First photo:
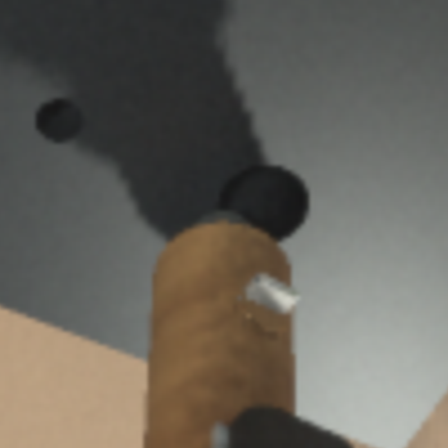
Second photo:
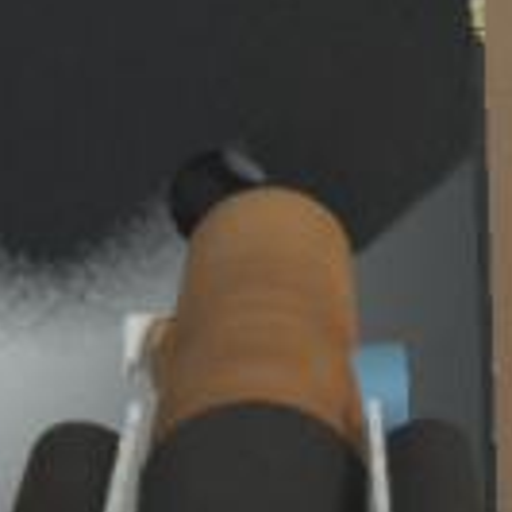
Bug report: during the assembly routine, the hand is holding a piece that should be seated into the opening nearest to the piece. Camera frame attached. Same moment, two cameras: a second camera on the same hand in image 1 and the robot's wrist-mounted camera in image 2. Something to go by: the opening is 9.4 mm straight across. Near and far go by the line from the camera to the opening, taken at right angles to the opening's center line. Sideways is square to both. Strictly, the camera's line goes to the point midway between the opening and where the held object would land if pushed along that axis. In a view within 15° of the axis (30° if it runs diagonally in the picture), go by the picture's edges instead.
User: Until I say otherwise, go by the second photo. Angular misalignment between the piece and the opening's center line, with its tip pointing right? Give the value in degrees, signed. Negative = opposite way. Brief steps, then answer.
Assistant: Tip at (270, 230)
30 mm back along its center line: (258, 429)
If it were straight, that would be at (203, 425)
The difference has a component of 53.5 px right
At about 15.2 px/mm, that's 53.5 / 15.2 = 3.5 mm
Its rear end leans asin(3.5 / 30) = 7° that way, so its tip points left
=> -7
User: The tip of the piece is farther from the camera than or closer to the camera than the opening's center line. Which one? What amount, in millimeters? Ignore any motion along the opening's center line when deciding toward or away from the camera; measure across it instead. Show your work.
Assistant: The second photo: tip at (270, 230), opening at (220, 202)
The first photo: tip at (222, 234), opening at (263, 205)
Let g be the gap along the axis, d the offset away from the second photo's camera, and s the offset to the right in the second photo
s ≈ 5.1 mm
In the second photo it looks 0.3 mm out along the axis: 0.42 g + 0.9 d - 0.04 s = 0.3
In the first photo it looks 2.1 mm out along the axis: 0.51 g - 0.75 d + 0.42 s = 2.1
Solving: g = 0.4 mm, d = 0.4 mm
=> 0.4 mm farther
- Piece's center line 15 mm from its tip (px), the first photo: (221, 330)
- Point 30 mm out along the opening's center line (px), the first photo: (291, 382)
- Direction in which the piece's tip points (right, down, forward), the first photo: [0.06, -0.74, 0.67]
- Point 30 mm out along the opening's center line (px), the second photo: (136, 386)
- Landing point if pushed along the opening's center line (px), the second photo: (271, 228)
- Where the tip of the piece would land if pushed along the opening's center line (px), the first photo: (222, 232)
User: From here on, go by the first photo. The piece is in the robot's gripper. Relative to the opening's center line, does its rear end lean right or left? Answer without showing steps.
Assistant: Left
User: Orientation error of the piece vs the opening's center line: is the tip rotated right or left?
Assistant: Right
